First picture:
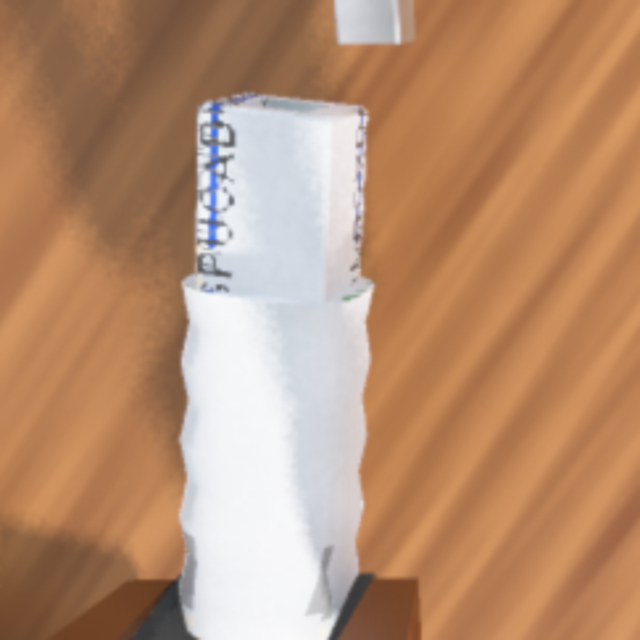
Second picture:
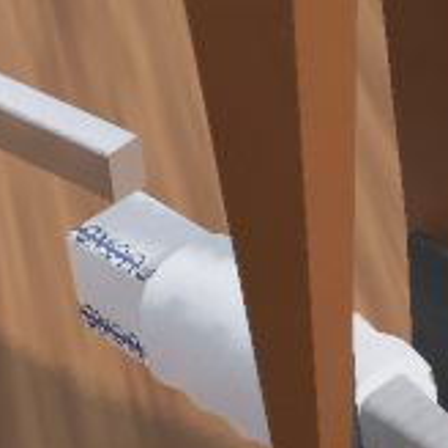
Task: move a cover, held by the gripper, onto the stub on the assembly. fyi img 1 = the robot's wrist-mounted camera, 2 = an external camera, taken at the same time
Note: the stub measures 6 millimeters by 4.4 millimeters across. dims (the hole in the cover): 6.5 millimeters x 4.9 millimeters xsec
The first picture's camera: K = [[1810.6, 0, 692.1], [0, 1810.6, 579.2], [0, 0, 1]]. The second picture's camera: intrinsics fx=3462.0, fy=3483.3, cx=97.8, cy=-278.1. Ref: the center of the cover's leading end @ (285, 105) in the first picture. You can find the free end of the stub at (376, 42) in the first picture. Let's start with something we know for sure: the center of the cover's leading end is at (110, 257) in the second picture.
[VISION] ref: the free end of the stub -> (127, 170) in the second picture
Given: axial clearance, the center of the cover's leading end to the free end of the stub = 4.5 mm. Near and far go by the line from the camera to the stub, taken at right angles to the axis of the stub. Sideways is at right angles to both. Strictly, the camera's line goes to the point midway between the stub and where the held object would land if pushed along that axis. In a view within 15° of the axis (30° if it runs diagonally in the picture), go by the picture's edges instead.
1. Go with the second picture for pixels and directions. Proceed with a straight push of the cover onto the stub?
No. Swing the cover's back end 4° toward the top of the picture and 4° further from the camera, pivoting on its leading end. Move the cover 8 mm toward the top of the picture and 2 mm further from the camera. Then guide it straight on.
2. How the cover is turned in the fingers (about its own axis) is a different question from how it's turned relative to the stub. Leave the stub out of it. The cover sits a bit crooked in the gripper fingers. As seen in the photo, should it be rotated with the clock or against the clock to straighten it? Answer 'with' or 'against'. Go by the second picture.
with
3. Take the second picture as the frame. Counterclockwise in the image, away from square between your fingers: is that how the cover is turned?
Yes
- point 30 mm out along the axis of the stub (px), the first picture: (399, 465)
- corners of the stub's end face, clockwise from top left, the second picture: (107, 154), (139, 133), (146, 185), (115, 206)
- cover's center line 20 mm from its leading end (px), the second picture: (245, 341)
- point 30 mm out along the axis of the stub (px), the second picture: (356, 275)
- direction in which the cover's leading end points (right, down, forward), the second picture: [-0.62, -0.27, 0.73]
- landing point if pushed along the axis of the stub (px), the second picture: (77, 241)
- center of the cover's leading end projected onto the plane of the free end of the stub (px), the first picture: (281, 39)
